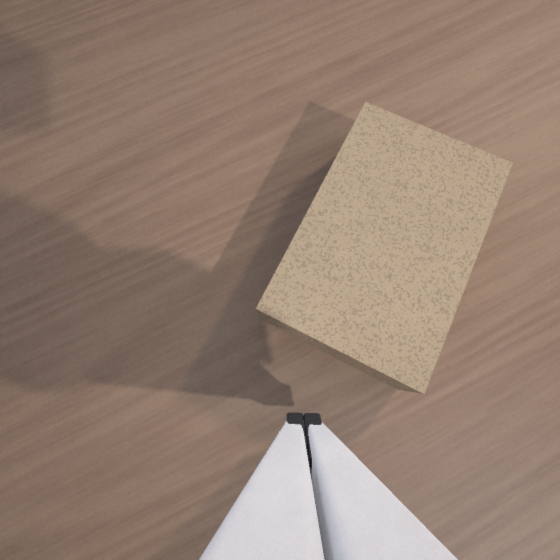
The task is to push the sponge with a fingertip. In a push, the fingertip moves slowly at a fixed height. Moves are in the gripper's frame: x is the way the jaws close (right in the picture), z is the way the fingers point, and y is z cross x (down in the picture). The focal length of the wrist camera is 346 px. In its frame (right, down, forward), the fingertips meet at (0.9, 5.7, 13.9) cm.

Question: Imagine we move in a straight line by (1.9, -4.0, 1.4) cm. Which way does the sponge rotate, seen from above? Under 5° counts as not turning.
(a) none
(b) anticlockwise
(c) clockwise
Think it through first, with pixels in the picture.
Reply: The push goes from (303, 421) to (349, 318).
In the picture, it goes mostly up.
The center of mass is at (381, 244).
The push's line passes through the center of mass.
Pushing up, through the center of mass, slides it with almost no turn.
Answer: a

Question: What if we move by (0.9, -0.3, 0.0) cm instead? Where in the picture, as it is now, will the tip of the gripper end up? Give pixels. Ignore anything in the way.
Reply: (325, 413)

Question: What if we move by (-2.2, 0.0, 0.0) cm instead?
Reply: (247, 419)

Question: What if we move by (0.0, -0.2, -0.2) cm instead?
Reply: (303, 418)

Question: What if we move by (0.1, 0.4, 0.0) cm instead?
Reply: (304, 431)
